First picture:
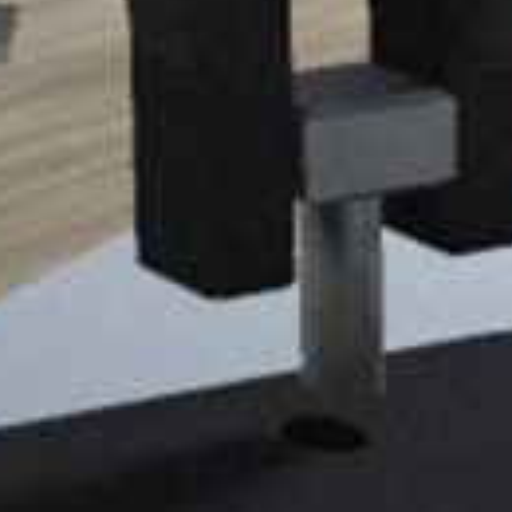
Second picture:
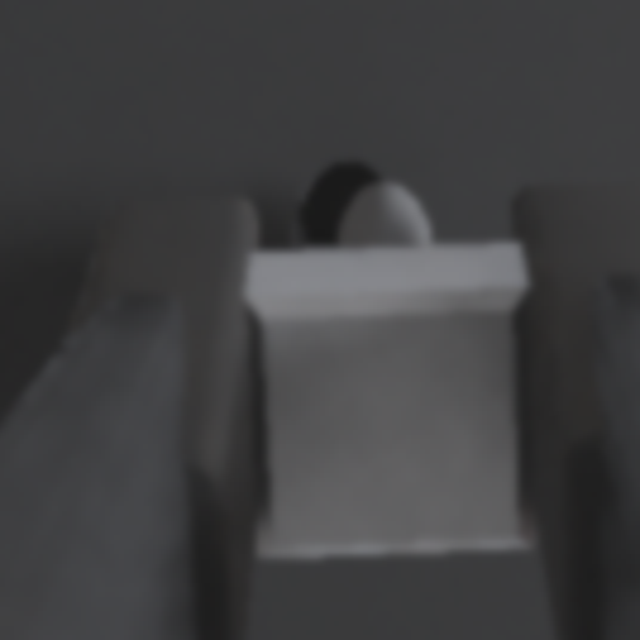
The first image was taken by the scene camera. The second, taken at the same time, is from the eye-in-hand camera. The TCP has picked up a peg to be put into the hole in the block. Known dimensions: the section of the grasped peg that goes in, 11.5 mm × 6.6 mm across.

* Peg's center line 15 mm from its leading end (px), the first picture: (340, 231)
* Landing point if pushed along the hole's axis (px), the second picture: (384, 240)
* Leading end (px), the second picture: (385, 262)
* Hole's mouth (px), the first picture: (321, 433)
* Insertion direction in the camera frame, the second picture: [-0.01, -0.22, 0.98]
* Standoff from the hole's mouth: 0.47 cm
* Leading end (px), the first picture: (342, 381)
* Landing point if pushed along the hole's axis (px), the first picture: (343, 427)
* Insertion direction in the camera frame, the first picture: [-0.01, 0.98, 0.20]

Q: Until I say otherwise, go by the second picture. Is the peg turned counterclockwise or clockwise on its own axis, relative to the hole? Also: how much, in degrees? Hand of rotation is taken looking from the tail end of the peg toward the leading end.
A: 1.3° counterclockwise
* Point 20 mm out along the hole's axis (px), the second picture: (347, 346)
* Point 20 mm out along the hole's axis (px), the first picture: (317, 233)
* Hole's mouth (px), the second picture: (348, 245)
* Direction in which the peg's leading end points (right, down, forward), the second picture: [-0.01, -0.22, 0.98]

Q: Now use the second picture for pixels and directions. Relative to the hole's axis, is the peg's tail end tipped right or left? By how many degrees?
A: 0.0°

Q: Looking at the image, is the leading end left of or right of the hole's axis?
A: Right
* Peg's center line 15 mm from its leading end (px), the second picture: (388, 339)
